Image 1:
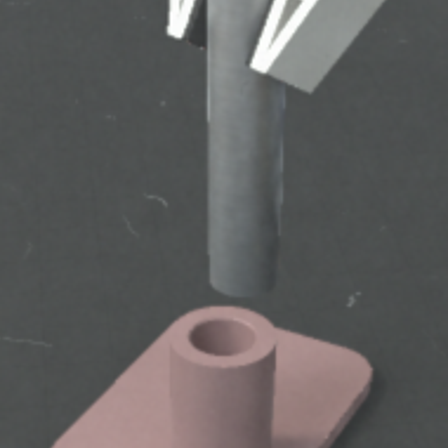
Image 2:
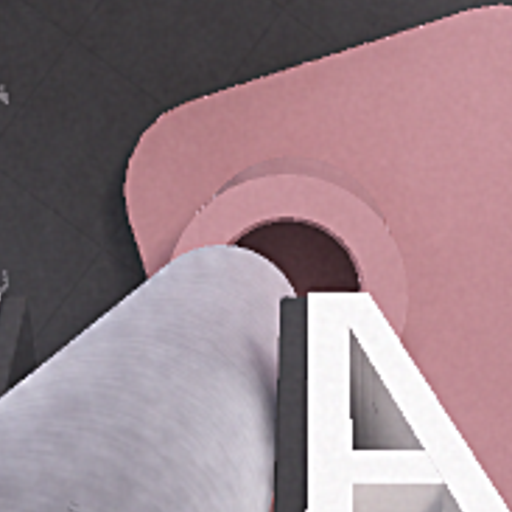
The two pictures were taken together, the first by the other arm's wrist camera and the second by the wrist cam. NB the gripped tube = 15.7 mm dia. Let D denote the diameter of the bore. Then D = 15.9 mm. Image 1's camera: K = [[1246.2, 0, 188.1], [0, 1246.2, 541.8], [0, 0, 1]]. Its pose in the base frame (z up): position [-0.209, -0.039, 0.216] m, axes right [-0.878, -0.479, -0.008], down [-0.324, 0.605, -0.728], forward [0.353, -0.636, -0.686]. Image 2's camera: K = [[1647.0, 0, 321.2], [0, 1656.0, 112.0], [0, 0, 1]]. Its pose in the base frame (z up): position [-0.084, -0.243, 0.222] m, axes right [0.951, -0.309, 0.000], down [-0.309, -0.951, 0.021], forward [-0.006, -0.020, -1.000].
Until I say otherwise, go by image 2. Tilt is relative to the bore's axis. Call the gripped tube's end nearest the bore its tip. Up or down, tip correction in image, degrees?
Up 2°
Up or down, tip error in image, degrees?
Down 2°
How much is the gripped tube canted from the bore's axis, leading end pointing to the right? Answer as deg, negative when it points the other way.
1
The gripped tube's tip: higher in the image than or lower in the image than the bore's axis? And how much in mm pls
Lower, 0.6 mm
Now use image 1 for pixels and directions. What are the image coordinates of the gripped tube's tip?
[243, 277]
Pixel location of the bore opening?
[222, 335]
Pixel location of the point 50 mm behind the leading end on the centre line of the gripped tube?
[246, 62]
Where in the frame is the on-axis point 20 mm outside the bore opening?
[223, 262]
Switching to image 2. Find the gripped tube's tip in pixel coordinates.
[220, 327]
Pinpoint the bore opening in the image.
[286, 296]
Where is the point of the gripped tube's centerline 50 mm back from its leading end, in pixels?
[163, 422]
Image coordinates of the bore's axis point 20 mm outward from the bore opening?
[282, 324]
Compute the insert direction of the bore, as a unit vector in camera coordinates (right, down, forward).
[0.00, -0.02, 1.00]
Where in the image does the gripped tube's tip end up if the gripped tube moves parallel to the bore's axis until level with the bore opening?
[231, 301]
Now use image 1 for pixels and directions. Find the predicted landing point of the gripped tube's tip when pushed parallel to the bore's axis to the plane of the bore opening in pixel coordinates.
[242, 345]
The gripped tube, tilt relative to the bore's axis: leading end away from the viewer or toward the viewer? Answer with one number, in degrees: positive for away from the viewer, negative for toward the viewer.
2
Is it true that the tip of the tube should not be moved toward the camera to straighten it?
No
